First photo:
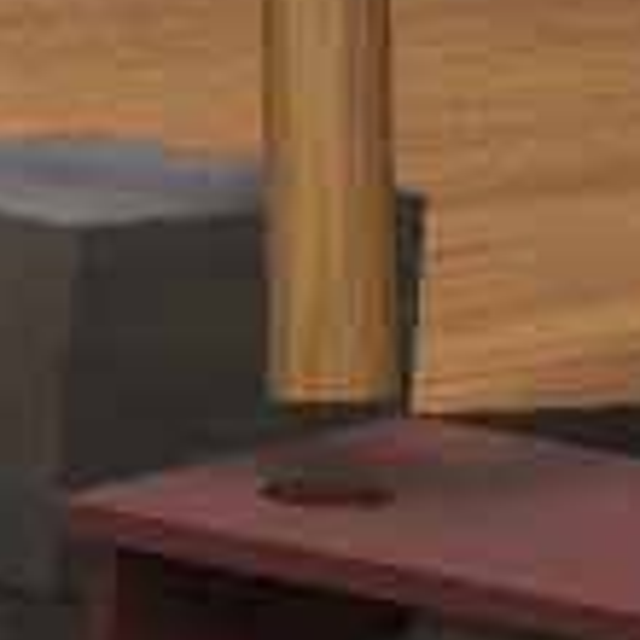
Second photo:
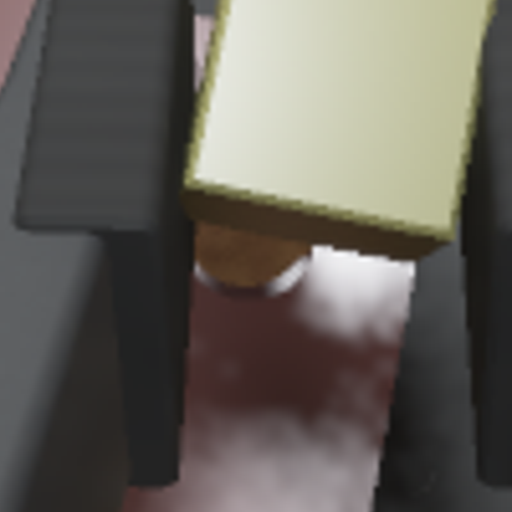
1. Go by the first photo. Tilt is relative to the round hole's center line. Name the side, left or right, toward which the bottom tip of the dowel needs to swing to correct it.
left
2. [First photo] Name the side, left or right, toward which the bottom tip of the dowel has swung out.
right
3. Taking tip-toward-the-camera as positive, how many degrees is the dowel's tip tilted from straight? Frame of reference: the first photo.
5 degrees
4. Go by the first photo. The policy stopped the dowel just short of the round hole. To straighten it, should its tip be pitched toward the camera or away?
Its tip should be pitched away from the camera.
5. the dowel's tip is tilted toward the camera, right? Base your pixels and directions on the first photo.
yes
